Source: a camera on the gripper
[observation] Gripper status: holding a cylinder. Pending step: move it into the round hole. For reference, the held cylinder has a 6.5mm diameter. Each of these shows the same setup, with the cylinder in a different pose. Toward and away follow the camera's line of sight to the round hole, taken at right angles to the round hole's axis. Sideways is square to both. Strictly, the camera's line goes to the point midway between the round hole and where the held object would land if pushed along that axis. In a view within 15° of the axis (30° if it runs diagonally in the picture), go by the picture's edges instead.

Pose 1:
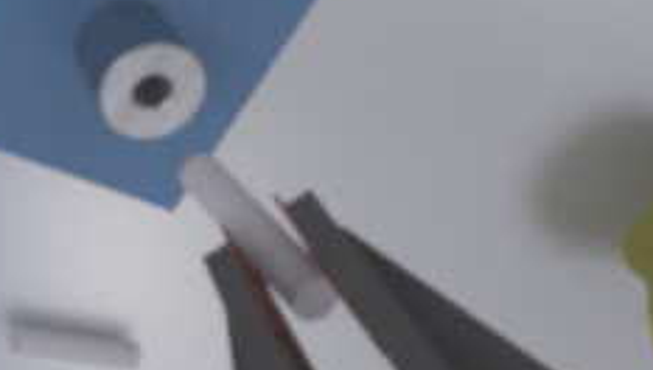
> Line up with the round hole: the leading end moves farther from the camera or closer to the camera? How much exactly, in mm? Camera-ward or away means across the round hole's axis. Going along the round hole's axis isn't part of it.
farther, 4.2 mm
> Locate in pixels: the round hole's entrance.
(153, 93)
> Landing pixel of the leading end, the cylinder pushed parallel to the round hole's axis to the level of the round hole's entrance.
(142, 75)

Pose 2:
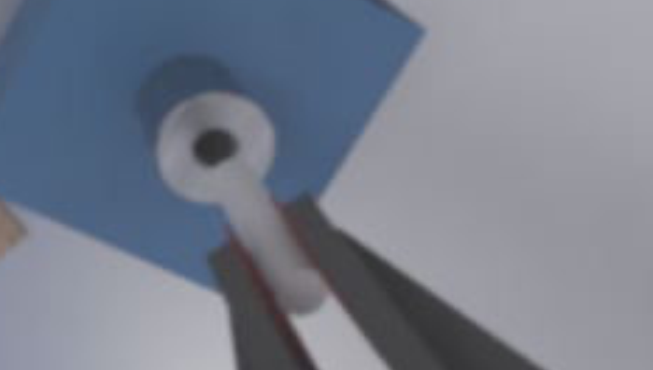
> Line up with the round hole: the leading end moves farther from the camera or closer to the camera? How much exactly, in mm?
0.0 mm
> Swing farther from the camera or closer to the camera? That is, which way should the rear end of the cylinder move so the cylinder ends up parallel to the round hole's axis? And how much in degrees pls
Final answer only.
0°
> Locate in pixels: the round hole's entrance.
(215, 150)
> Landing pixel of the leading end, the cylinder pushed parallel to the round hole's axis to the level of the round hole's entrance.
(215, 150)

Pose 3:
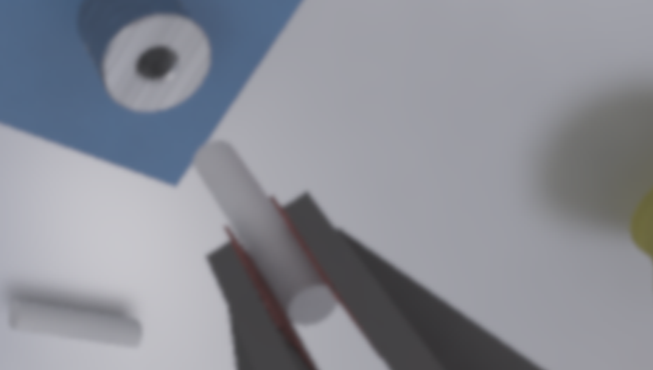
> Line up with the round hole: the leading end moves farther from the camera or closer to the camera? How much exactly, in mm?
farther, 0.1 mm
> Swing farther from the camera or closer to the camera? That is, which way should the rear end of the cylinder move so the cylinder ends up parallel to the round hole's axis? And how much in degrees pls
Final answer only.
closer, 2°
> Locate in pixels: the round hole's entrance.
(157, 65)
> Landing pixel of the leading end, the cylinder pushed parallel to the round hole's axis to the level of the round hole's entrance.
(156, 65)

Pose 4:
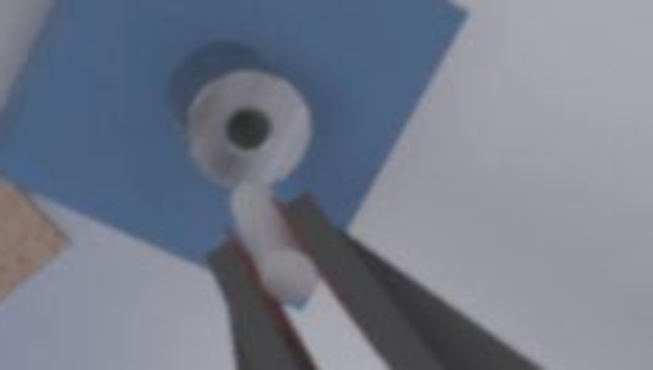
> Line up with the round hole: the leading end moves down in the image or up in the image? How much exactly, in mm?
up, 8.6 mm
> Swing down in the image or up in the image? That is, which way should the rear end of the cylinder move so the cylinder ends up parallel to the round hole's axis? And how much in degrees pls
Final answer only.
down, 6°
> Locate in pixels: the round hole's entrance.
(248, 131)
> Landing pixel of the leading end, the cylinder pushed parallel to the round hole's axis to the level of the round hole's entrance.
(242, 184)
